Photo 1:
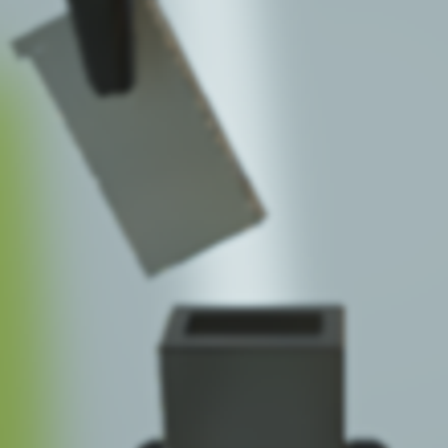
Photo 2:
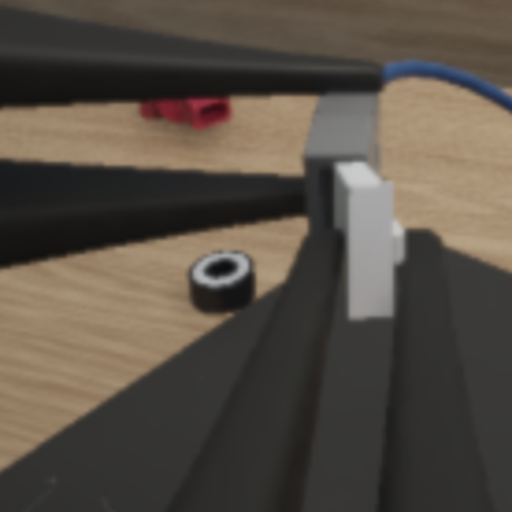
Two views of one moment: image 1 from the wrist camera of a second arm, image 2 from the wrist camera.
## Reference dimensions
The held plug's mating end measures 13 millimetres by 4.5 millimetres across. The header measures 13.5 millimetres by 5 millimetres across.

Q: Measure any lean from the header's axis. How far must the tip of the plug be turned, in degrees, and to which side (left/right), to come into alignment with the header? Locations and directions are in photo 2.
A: 7 degrees, right

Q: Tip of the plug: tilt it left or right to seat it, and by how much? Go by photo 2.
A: Right by 7°

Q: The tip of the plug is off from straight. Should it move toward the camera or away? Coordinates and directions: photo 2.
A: toward

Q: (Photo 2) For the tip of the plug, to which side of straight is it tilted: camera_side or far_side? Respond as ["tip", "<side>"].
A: ["tip", "far_side"]

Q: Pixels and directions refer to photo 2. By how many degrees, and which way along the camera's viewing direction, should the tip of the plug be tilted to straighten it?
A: 29° toward the camera

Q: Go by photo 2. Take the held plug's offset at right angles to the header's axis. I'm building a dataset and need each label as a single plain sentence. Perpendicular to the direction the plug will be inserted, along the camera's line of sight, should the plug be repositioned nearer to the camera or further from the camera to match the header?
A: It should be repositioned further from the camera.

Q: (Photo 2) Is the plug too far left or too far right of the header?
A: right

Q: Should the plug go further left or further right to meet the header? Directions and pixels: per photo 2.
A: left

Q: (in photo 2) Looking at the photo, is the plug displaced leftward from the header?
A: No
